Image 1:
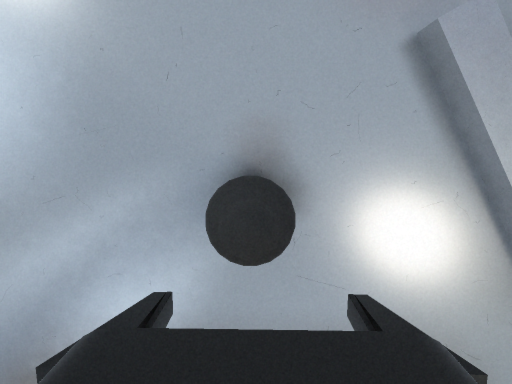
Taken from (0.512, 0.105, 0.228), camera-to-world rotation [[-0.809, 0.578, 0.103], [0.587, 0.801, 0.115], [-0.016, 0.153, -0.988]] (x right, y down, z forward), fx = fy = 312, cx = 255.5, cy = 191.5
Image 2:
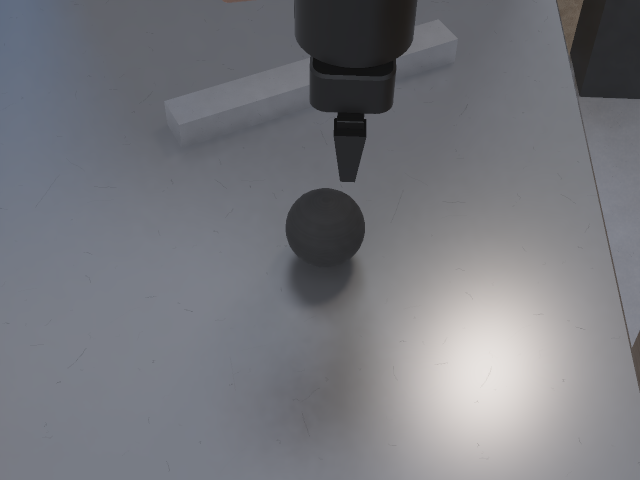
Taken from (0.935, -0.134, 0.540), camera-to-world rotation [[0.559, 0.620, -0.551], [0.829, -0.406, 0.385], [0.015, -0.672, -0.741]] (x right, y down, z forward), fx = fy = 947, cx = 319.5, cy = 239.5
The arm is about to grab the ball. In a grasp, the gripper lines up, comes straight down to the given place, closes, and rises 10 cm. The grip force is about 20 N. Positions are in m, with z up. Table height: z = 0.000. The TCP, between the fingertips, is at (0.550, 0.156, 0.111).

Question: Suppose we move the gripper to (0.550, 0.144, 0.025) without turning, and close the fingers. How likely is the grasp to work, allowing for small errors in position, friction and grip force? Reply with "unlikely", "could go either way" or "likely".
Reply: likely

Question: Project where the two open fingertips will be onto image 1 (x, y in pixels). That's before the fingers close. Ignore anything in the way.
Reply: (197, 223) and (302, 224)

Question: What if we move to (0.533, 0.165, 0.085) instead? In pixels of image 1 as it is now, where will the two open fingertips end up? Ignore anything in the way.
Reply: (227, 269) and (372, 271)

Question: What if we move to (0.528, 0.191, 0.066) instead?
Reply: (265, 287) and (392, 288)

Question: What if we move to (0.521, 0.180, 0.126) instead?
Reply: (267, 330) and (465, 333)

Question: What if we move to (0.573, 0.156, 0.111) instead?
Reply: (130, 332) and (300, 334)

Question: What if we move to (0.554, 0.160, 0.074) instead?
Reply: (191, 277) and (325, 279)

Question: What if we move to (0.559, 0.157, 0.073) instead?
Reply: (181, 275) and (314, 277)

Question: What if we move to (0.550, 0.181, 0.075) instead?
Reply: (220, 303) and (354, 305)

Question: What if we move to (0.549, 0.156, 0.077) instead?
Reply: (193, 267) and (331, 268)
